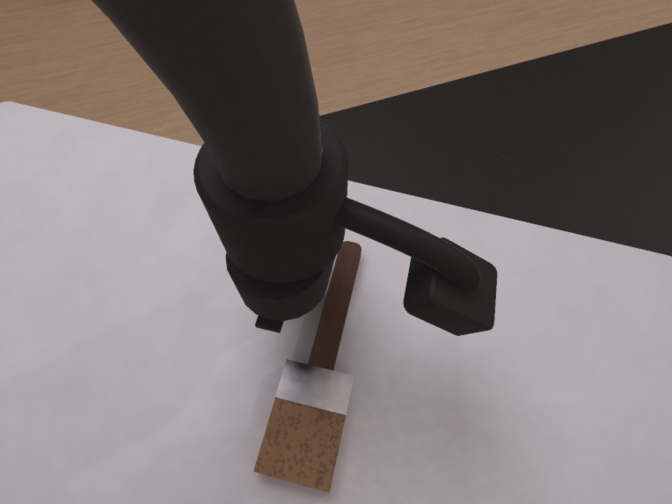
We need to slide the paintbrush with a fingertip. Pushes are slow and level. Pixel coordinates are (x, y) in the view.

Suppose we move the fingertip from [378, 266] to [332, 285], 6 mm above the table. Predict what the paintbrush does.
It slides, and turns counterclockwise by about 15° (seen from above).

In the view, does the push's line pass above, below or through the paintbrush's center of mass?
Above it

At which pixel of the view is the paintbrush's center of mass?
[319, 371]

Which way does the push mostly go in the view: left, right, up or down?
left
